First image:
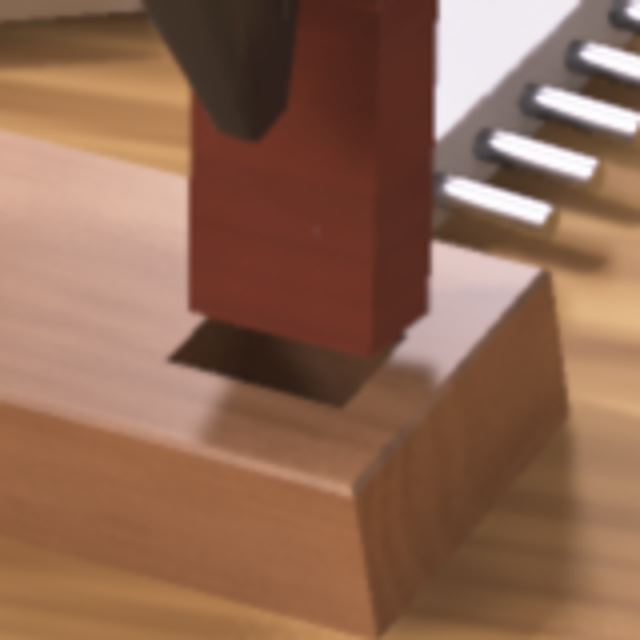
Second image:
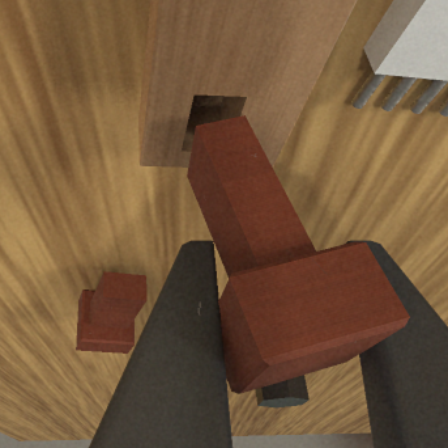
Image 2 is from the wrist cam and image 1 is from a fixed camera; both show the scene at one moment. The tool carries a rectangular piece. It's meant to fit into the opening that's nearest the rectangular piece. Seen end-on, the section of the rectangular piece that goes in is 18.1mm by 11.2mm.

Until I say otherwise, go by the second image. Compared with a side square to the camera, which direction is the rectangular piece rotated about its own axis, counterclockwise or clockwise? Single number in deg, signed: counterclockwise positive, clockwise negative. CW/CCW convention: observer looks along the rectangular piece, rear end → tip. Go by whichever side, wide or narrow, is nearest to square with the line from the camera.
-23
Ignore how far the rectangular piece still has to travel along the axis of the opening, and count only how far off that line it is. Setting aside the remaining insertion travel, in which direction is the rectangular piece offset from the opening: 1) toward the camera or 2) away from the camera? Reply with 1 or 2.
2
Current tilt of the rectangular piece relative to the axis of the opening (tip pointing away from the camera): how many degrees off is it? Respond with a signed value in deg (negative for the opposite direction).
-5
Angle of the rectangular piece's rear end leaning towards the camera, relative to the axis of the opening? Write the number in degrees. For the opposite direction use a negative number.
-5
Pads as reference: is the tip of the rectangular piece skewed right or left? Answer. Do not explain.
left
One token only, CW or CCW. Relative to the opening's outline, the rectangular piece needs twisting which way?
CW
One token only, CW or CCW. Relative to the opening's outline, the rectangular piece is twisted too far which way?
CCW
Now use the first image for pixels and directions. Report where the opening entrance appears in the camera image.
(286, 348)
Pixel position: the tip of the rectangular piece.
(308, 312)
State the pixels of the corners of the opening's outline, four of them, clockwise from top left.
(232, 288), (408, 335), (342, 409), (164, 361)
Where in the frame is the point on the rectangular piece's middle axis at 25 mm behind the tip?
(314, 47)
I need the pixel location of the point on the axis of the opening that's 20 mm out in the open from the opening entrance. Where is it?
(255, 163)
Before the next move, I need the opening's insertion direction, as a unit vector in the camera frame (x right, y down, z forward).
[0.06, 0.73, 0.68]
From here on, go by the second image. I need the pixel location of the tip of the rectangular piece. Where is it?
(214, 147)
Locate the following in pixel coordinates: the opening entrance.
(211, 126)
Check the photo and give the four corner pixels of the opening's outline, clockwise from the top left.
(194, 94), (247, 96), (227, 152), (181, 151)
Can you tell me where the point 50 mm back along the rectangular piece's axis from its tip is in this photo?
(312, 360)
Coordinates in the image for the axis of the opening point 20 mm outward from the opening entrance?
(221, 197)
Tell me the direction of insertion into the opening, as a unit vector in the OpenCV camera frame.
[-0.01, -0.84, 0.54]
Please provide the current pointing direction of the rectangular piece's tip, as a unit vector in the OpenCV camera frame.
[-0.26, -0.83, 0.49]
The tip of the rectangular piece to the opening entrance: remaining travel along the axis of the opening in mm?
4.2 mm
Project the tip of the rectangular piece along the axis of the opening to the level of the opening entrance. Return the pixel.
(212, 133)
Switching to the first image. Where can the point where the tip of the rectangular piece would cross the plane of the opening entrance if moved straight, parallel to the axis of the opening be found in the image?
(315, 350)
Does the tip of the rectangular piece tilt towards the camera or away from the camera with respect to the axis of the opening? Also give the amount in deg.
towards, 11 degrees
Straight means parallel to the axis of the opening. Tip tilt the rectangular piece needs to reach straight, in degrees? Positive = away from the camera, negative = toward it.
+11°
